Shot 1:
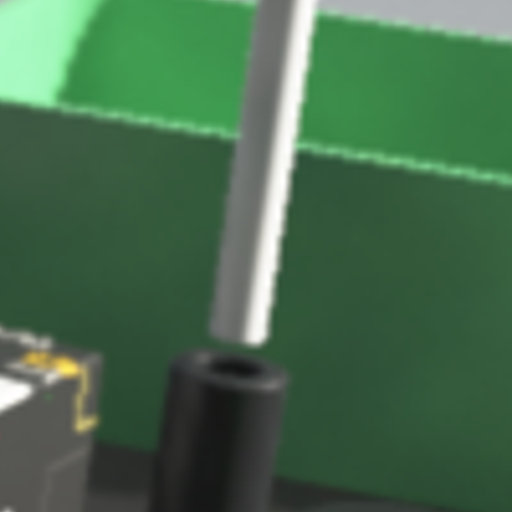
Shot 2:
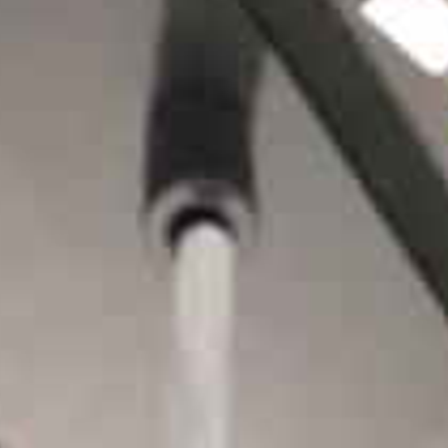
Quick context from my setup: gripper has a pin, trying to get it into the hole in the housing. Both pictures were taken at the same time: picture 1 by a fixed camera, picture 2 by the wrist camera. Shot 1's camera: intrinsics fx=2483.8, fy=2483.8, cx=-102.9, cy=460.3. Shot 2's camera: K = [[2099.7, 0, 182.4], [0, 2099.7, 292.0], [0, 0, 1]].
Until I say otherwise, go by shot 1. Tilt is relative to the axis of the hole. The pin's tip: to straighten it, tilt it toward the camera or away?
Toward, by 2°.
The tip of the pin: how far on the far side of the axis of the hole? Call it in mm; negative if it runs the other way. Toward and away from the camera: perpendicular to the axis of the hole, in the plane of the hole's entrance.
1
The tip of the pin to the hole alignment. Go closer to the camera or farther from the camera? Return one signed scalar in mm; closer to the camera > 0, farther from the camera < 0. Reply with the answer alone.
1
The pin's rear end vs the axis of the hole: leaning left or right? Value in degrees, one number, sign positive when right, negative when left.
-1
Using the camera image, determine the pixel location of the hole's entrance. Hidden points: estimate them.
[229, 366]
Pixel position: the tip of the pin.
[235, 334]
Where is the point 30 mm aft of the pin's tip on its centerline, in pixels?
[277, 51]
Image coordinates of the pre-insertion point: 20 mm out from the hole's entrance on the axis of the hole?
[259, 179]
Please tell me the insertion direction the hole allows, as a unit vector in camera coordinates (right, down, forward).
[-0.11, 0.94, 0.33]
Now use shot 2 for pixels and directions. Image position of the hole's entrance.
[200, 233]
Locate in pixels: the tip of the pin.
[206, 250]
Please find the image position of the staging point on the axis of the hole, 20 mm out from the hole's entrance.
[201, 325]
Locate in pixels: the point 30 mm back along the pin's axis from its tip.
[197, 392]
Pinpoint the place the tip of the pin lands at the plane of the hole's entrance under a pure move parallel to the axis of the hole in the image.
[205, 236]
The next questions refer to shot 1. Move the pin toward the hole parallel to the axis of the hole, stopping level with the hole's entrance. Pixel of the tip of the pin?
[231, 364]
